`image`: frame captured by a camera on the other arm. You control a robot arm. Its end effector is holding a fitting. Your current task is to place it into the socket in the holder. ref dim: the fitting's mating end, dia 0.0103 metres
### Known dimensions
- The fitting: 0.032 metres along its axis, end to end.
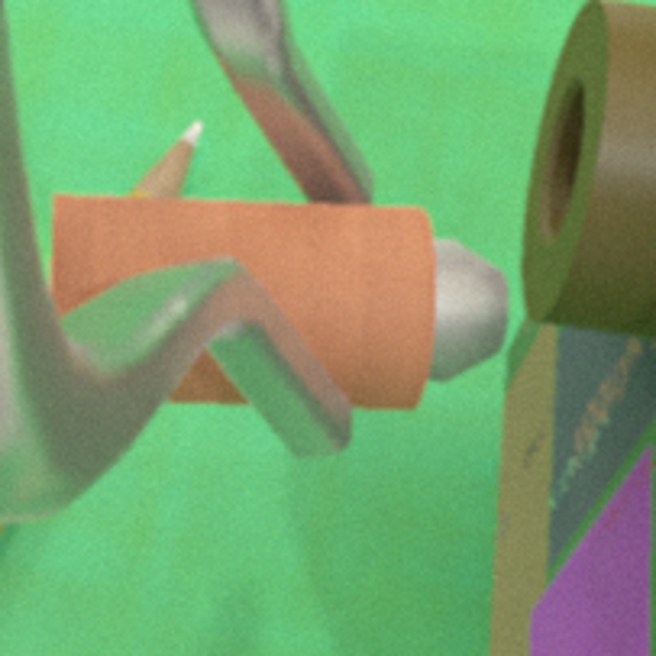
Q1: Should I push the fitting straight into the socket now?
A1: No. Tilt the fitting's rear end 6.3° up in the image and 4.4° farther from the camera, pivoting on its tip. Shift the fitting 11.7 mm up in the image and 8.7 mm farther from the camera. Then guide it straight in.
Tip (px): (498, 312)
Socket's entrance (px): (561, 161)
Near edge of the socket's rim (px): (578, 160)
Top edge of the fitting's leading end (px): (501, 270)
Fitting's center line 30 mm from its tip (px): (83, 298)
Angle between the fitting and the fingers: 60.7°
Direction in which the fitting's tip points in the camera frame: [1.00, 0.03, 0.04]
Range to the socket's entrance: 14.8 cm
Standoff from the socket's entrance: 4.3 mm
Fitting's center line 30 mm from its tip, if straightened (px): (88, 250)
